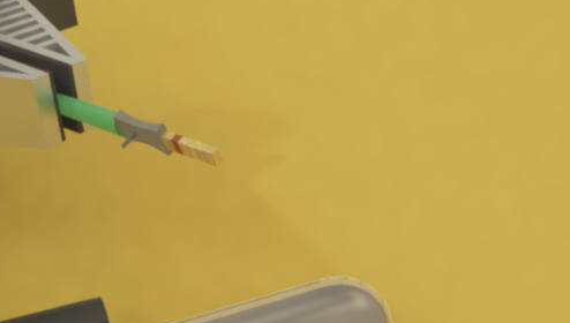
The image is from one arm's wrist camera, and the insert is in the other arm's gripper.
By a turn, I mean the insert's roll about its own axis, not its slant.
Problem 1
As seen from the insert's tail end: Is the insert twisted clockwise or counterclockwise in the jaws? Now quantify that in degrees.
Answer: 21 deg clockwise

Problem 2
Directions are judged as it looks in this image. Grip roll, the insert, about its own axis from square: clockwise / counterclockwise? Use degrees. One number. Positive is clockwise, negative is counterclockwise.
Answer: -21
